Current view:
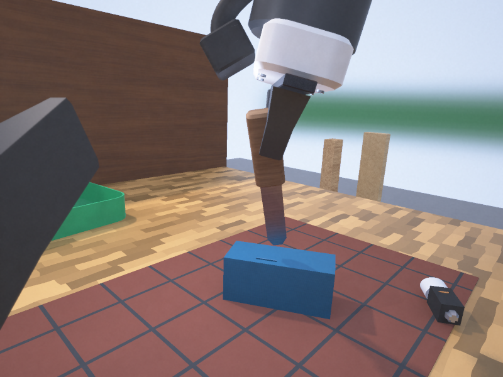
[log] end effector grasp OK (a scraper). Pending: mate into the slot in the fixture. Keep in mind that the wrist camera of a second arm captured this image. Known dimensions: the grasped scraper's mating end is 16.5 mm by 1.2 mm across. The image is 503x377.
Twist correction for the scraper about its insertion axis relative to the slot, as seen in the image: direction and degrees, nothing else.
clockwise 15°
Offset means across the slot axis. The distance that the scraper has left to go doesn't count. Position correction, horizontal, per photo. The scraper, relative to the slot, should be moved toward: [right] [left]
Left
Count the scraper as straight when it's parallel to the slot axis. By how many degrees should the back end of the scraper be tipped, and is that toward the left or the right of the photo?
8°, toward the right.
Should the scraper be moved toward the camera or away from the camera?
toward the camera
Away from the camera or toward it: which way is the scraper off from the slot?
away
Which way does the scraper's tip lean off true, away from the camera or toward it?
Away
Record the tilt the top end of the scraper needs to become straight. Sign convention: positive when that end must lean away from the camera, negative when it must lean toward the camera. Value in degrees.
22°
